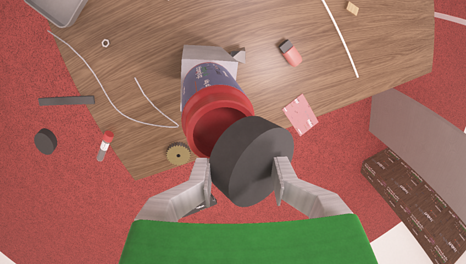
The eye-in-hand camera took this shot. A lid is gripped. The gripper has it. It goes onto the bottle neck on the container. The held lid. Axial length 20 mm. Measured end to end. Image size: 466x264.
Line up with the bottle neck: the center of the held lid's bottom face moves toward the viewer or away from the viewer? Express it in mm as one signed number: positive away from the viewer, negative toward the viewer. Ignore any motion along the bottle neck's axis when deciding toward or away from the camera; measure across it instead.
-10.8
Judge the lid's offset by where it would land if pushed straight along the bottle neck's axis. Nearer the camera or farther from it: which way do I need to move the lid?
Nearer the camera.
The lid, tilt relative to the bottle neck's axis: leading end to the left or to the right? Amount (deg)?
25.5 degrees left
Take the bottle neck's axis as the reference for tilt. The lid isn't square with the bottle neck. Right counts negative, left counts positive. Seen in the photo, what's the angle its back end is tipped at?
-25.5°
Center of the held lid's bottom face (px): (243, 154)
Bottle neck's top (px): (223, 134)
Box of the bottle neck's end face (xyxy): [187, 102, 256, 162]
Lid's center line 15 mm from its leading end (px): (259, 165)
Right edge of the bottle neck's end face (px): (255, 122)
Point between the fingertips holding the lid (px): (241, 167)
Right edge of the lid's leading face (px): (271, 131)
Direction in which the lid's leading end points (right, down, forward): [-0.61, -0.38, 0.69]
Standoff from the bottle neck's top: 14.9 mm
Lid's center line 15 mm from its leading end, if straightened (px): (249, 169)
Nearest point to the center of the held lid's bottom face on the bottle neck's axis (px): (226, 146)
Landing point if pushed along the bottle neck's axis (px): (238, 142)
